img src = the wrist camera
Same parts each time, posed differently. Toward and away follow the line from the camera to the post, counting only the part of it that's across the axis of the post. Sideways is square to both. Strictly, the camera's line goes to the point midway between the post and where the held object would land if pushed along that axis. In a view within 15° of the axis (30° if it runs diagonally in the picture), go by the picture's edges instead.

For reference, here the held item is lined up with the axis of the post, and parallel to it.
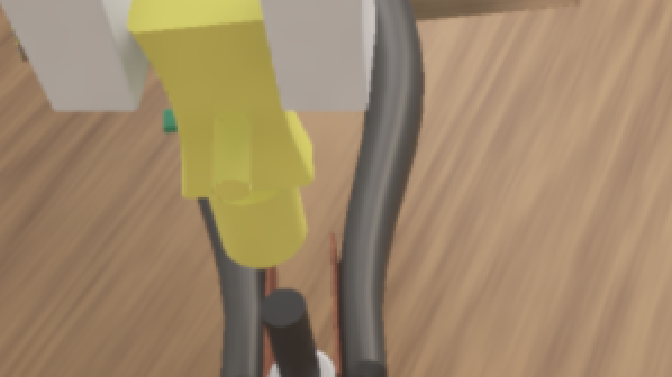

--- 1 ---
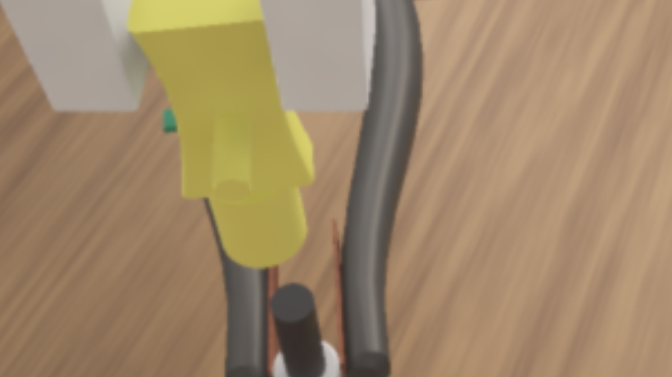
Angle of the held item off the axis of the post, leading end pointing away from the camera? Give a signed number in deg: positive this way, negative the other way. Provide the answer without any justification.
-3
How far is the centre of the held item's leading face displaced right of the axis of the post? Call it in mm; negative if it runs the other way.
-1.6
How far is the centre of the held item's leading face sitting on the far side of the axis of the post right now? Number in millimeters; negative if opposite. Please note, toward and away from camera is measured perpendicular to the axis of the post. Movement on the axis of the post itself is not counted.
-0.2
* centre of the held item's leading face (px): (264, 233)
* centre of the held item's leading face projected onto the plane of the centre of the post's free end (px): (281, 306)

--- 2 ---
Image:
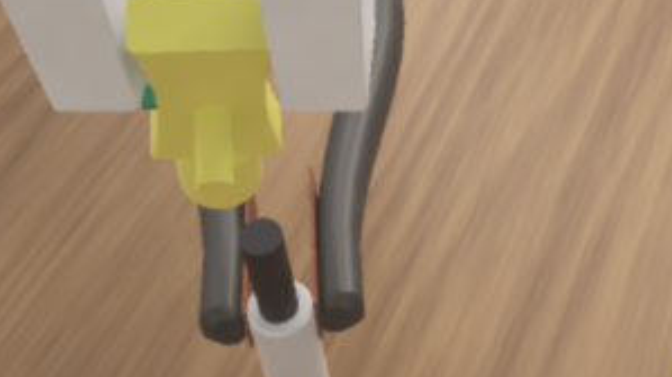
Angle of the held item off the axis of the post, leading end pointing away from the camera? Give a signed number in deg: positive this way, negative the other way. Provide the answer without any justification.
16
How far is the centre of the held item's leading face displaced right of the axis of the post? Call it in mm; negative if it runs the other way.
-3.0
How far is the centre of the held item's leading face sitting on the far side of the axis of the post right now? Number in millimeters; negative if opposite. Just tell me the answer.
1.1
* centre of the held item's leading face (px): (220, 171)
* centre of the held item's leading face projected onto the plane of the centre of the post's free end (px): (239, 235)

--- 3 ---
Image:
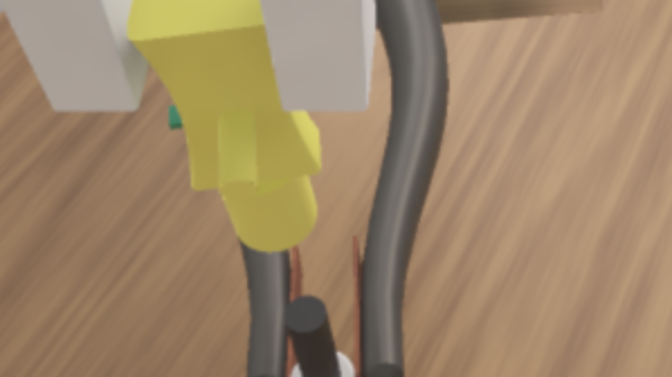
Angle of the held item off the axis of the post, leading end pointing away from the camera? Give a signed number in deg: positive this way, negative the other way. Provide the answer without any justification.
3
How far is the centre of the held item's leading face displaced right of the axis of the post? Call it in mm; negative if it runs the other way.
-0.5
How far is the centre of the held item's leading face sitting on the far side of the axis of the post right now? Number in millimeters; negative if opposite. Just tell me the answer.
-1.1
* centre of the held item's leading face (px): (275, 216)
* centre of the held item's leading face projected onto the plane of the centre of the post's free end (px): (303, 320)

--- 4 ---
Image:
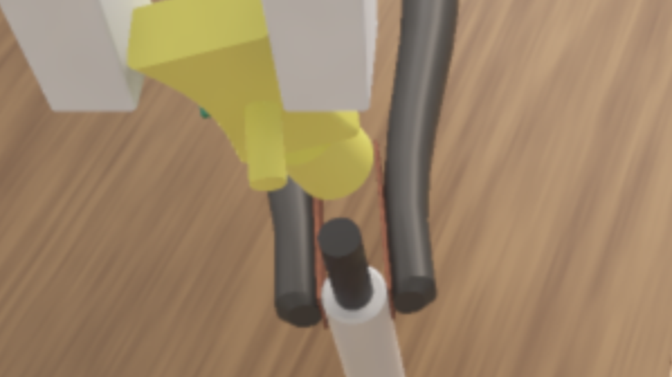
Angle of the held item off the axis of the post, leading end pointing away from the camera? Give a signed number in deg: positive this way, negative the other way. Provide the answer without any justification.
5
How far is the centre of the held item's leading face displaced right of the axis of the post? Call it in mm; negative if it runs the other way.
2.0
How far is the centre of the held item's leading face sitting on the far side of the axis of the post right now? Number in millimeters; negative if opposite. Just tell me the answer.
2.4
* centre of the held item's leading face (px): (334, 161)
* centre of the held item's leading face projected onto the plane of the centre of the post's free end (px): (348, 219)

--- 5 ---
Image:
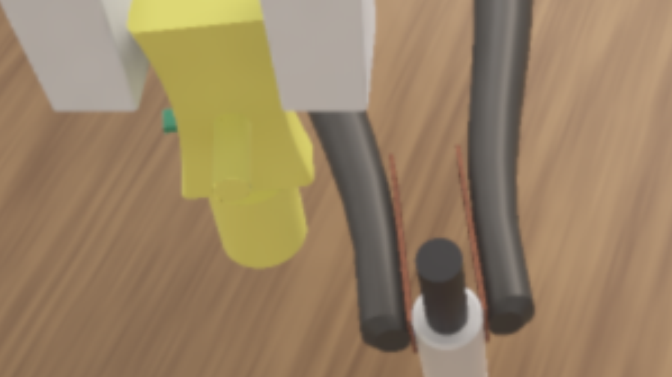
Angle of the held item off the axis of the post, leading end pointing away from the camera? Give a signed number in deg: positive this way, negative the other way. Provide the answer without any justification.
-10
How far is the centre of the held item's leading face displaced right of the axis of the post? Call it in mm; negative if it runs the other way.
-21.5
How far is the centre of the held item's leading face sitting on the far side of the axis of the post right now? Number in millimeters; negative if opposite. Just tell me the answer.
9.8
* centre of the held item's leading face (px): (264, 233)
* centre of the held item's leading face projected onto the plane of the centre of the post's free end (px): (268, 242)

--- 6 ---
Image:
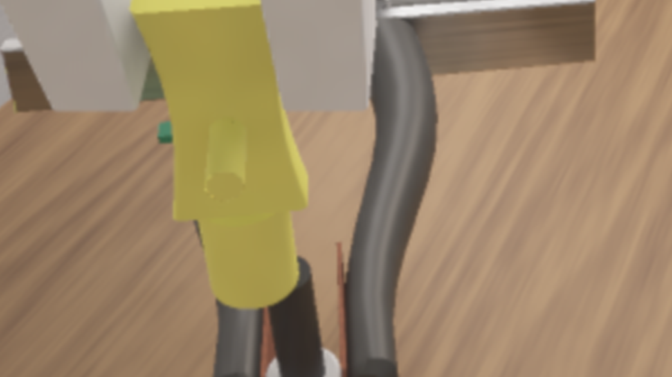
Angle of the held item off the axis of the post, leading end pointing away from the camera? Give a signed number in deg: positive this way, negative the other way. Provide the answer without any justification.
-3
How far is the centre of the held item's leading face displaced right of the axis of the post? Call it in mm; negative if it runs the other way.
-4.1
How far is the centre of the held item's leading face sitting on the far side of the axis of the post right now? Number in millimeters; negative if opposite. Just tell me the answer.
-0.4
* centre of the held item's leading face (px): (255, 279)
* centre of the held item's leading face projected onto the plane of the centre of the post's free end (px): (255, 281)

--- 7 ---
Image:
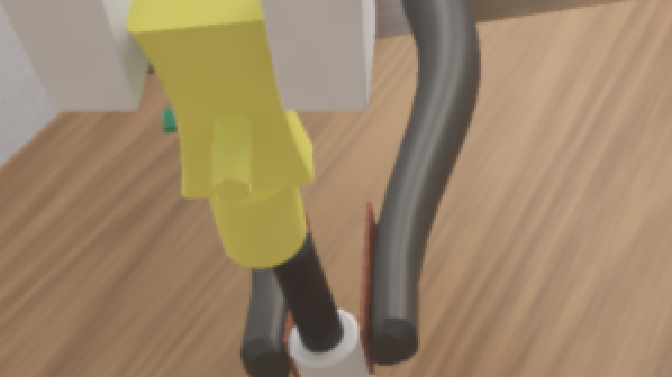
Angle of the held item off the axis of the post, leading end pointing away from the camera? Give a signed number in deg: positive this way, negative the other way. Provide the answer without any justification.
8
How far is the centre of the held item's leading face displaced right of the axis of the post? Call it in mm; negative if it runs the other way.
-2.5
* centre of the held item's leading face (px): (264, 233)
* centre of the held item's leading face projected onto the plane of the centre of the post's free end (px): (271, 250)
